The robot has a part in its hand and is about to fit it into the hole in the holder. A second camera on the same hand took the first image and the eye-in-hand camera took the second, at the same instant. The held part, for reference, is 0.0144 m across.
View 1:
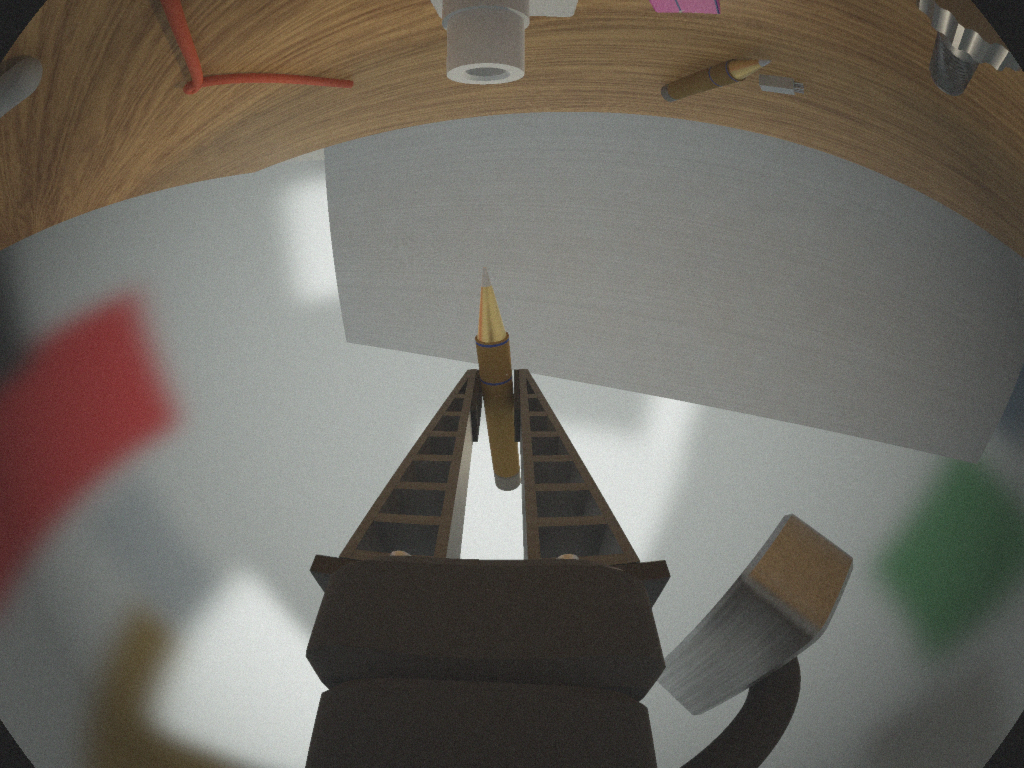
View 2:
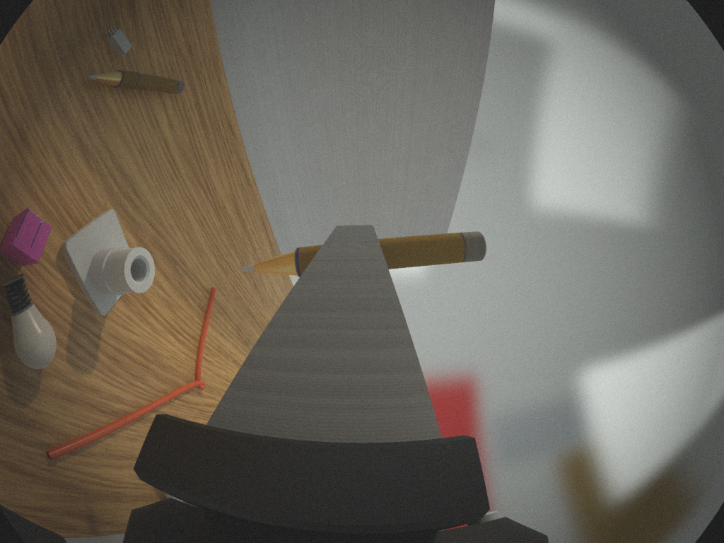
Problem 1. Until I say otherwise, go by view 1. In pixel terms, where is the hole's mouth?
[485, 74]
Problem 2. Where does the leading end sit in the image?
[484, 267]
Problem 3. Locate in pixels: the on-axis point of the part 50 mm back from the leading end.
[496, 376]
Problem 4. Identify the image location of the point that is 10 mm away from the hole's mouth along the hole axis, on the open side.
[485, 98]
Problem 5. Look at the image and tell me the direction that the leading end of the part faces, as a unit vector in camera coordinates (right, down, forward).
[-0.08, -0.84, -0.54]
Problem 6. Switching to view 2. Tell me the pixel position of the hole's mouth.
[140, 270]
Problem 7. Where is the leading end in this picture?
[242, 269]
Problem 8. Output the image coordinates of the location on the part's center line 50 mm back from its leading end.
[340, 258]
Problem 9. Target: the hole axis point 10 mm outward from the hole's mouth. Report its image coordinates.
[150, 269]
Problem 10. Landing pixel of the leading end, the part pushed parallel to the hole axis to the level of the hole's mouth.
[140, 272]
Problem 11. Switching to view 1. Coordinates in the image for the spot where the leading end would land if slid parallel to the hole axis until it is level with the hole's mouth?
[482, 73]
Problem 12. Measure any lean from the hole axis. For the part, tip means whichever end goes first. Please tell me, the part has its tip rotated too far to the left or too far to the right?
Too far to the left.
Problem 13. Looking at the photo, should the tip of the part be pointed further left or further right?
It should be pointed further right.
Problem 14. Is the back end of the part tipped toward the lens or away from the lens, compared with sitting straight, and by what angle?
Away from the lens, 1.8°
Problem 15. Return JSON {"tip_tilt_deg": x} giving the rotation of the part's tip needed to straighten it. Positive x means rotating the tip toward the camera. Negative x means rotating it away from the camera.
{"tip_tilt_deg": -1.8}
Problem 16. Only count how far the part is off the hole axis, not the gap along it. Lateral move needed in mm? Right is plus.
1.0 mm
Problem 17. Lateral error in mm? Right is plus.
-1.0 mm
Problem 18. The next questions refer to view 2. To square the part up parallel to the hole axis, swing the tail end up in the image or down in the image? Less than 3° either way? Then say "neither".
down
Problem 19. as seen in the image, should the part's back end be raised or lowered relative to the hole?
it should be lowered.
